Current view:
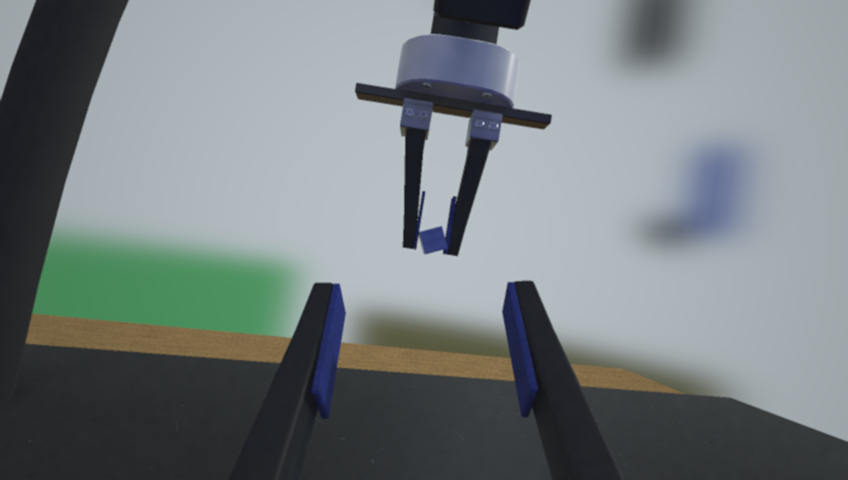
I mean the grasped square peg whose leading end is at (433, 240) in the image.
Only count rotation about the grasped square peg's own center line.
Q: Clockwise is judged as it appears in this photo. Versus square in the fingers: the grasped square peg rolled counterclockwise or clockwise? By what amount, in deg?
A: counterclockwise, 23.9°
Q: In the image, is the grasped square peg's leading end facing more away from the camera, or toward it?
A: toward
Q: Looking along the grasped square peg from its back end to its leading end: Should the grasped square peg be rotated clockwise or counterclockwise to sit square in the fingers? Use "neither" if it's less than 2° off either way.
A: counterclockwise
